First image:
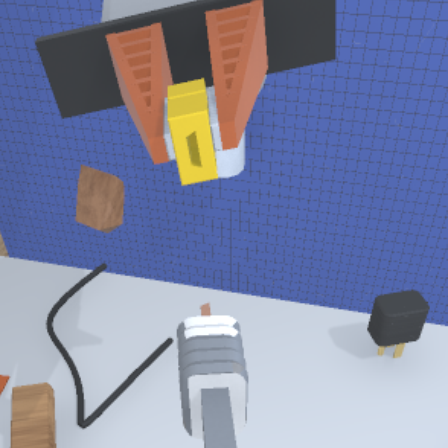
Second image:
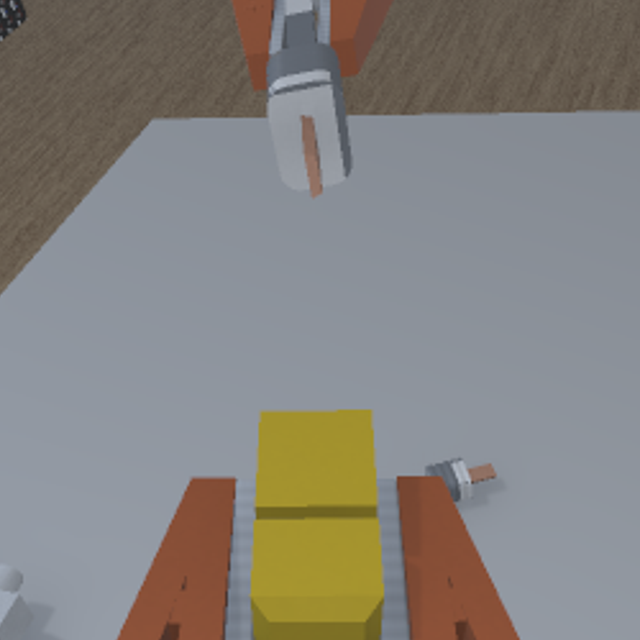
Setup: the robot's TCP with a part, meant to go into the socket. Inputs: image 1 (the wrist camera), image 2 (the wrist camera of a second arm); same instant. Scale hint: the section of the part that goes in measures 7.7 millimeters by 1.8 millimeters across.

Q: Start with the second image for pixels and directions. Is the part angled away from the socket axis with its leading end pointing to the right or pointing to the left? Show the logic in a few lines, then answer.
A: Leading end at (313, 176)
50 mm back along its center line: (303, 36)
If it were straight, that would be at (312, 43)
The difference has a component of 9.5 px to the left
At about 5.35 px/mm, that's 9.5 / 5.35 = 1.8 mm
Its tail end leans asin(1.8 / 50) = 2° that way, so its leading end points to the right
Answer: Right
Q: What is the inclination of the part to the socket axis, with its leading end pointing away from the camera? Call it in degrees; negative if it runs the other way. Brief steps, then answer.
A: Leading end at (313, 176)
50 mm back along its center line: (303, 36)
If it were straight, that would be at (312, 43)
The difference has a component of 7.1 px nearer to the camera
At about 5.77 px/mm, that's 7.1 / 5.77 = 1.2 mm
Its tail end leans asin(1.2 / 50) = 1° that way, so its leading end points further from the camera
Answer: 1
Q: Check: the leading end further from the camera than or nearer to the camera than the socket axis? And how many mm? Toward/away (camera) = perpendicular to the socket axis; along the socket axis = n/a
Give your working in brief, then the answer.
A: The second image: leading end at (313, 176), socket at (316, 471)
The first image: leading end at (205, 318), socket at (193, 150)
Let g be the gap along the axis, d the offset away from the second image's camera, and s the offset to the right in the second image
s ≈ -0.1 mm
In the second image it looks 44.9 mm out along the axis: 0.7 g - 0.71 d = 44.9
In the first image it looks 29.3 mm out along the axis: 0.38 g + 0.92 d + 0.14 s = 29.3
Solving: g = 68.0 mm, d = 3.8 mm
Answer: Further, 3.8 mm
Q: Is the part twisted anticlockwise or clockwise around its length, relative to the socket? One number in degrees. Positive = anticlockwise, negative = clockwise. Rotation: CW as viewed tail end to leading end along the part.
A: -9
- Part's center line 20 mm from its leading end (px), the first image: (212, 382)
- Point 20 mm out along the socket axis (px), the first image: (195, 186)
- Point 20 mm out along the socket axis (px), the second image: (315, 350)
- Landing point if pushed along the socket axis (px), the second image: (315, 499)
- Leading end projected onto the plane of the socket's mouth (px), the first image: (197, 166)
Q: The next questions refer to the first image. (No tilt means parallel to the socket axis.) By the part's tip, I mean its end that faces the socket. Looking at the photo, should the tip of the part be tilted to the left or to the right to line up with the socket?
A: To the right.
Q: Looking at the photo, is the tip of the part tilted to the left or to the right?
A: To the left.
